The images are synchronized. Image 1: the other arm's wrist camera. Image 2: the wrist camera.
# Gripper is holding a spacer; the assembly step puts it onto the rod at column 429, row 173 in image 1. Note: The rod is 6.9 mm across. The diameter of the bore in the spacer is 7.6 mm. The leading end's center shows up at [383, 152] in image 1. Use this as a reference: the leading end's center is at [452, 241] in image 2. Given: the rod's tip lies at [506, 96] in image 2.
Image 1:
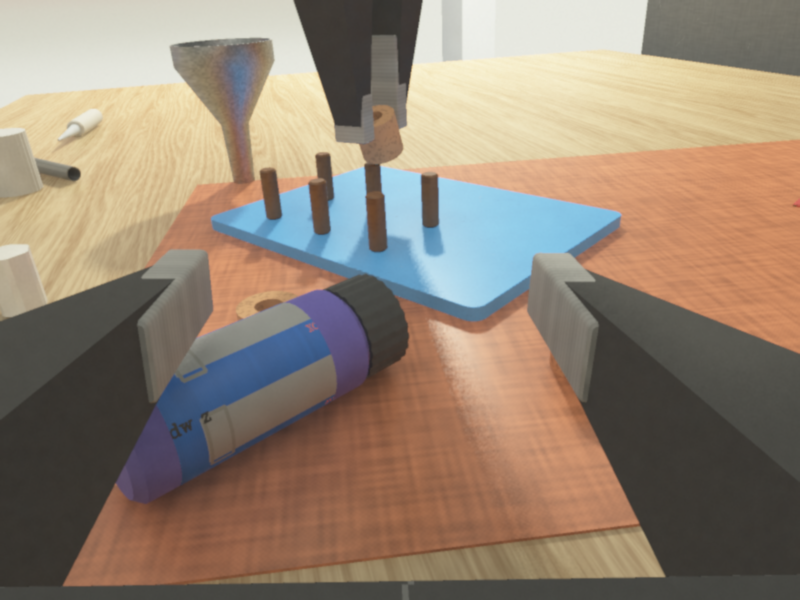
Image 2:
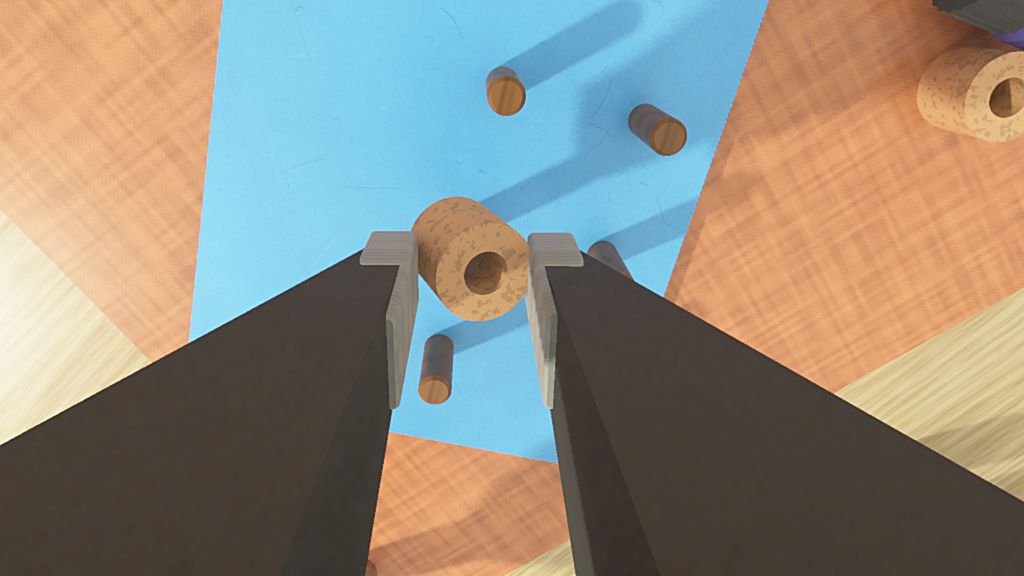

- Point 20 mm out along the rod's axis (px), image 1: [428, 119]
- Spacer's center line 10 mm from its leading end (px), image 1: [377, 131]
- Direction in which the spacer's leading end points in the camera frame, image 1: [0.23, 0.69, 0.69]
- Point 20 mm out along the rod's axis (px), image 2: [512, 113]
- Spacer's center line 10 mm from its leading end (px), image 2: [472, 260]
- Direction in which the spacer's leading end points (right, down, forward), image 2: [-0.39, -0.37, 0.84]
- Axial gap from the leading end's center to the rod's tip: 3.9 mm
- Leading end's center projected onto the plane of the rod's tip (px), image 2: [453, 235]
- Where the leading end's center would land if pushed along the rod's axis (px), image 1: [384, 161]
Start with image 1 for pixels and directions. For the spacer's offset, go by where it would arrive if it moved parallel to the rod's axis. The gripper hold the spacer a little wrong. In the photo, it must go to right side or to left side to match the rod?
Right side
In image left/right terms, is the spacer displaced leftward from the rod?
Yes
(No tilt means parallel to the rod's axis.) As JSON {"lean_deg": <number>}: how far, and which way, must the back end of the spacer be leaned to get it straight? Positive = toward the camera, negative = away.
{"lean_deg": -18}
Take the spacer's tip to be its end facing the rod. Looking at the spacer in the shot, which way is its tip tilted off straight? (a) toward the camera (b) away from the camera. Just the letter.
b
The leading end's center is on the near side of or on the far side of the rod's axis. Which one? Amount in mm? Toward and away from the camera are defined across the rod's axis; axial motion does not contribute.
20.5 mm to the far side
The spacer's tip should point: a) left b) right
a
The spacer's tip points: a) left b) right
b
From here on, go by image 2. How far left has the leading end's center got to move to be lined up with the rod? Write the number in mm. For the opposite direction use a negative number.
-10.0
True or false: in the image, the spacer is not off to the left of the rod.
False
